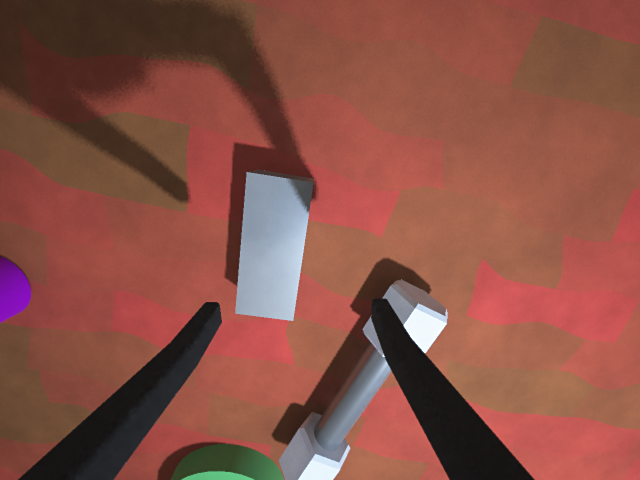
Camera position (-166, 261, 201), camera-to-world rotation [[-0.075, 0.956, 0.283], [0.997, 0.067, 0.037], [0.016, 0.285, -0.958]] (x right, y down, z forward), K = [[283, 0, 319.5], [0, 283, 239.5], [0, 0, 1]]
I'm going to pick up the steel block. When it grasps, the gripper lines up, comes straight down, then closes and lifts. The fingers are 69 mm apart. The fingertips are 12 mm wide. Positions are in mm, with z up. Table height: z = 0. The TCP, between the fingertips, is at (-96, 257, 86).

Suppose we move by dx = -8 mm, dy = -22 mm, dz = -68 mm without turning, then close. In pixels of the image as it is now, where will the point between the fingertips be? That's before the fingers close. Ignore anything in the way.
(271, 246)

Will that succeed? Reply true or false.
true

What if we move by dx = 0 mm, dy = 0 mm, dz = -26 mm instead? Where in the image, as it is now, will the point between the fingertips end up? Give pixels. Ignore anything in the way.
(299, 286)

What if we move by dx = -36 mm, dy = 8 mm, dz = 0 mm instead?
(318, 237)

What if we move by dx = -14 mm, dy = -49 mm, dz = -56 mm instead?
(225, 241)
